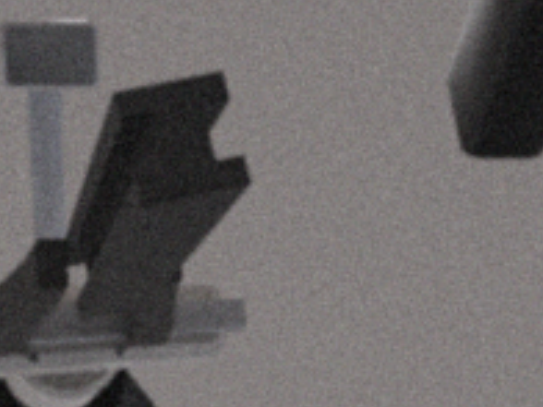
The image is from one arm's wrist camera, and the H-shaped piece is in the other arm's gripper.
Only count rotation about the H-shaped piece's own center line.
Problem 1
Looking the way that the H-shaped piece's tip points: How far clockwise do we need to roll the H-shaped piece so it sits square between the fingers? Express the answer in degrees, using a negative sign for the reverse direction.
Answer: -9.8
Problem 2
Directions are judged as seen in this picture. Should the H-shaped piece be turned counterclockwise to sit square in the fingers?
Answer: no
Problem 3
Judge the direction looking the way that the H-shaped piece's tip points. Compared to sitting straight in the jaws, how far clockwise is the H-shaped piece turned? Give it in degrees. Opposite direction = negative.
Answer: 9.8
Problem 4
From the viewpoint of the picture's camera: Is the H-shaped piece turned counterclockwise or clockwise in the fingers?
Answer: counterclockwise
